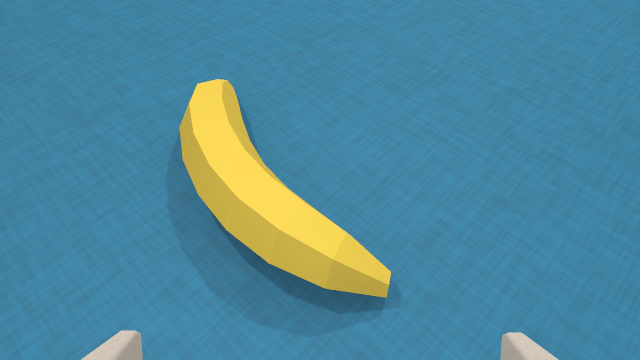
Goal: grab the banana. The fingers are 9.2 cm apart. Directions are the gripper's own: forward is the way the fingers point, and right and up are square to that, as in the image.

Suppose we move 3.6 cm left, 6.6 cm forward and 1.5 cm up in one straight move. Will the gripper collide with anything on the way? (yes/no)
yes

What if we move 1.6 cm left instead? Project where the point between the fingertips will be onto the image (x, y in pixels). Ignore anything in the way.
(259, 352)
